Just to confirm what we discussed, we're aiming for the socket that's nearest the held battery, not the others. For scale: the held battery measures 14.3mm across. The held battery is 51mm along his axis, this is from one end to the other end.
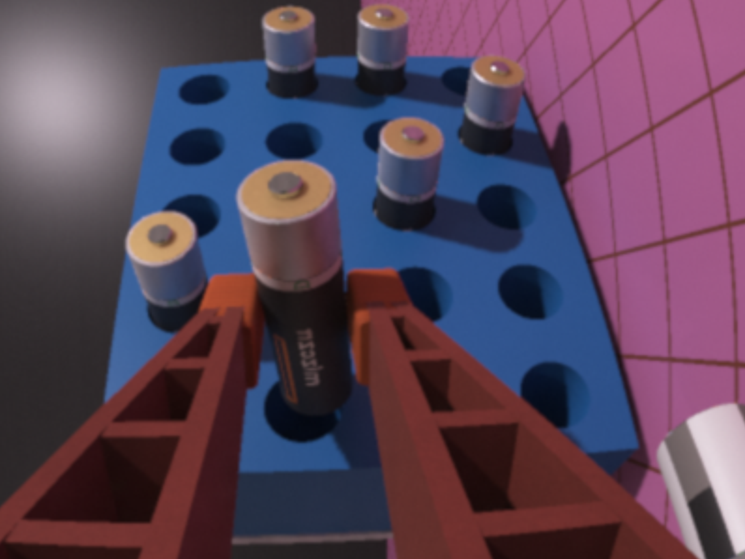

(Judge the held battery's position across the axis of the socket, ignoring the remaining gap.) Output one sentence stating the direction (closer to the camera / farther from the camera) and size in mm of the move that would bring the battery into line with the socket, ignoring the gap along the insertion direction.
Move it 2.6 mm closer to the camera.

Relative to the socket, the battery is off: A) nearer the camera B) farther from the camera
B

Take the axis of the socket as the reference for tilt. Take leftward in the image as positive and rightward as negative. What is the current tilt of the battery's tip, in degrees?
-4.1°

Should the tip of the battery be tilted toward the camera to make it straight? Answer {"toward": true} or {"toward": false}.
{"toward": false}

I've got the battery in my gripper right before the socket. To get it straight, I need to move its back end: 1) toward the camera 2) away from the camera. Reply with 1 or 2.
1

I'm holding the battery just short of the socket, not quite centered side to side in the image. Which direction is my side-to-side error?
Rightward.

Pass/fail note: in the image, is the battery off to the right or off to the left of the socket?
Off to the right
